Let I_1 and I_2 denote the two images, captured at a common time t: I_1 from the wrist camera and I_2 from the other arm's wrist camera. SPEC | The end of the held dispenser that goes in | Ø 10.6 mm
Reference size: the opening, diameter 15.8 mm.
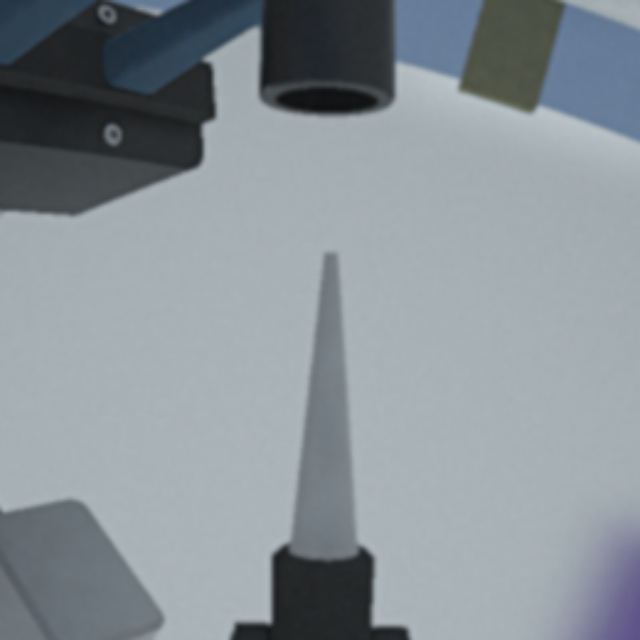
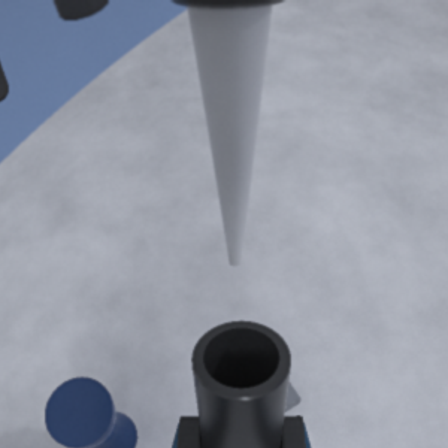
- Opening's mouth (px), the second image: [241, 356]

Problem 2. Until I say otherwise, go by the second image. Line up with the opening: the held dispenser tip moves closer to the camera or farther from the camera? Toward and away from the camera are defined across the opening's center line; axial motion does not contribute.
Closer

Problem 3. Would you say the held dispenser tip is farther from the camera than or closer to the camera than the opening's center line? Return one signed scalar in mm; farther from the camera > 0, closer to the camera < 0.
2
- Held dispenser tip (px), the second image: [235, 262]
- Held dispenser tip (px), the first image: [331, 252]
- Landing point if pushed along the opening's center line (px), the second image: [236, 348]
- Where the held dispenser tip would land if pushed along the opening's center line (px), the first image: [334, 97]
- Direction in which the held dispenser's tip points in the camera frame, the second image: [0.03, 0.61, 0.79]
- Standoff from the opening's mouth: 24 mm
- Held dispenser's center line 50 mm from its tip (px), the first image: [322, 581]
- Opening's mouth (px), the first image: [326, 100]
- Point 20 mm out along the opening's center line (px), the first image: [324, 227]

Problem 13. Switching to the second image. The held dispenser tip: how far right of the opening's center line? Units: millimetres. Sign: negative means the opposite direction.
-1

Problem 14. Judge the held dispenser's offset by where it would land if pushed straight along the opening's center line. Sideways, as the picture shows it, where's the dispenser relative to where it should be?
Too far left
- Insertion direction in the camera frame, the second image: [0.03, 0.61, 0.79]
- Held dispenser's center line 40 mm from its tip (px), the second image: [230, 33]
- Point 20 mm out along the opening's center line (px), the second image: [241, 287]
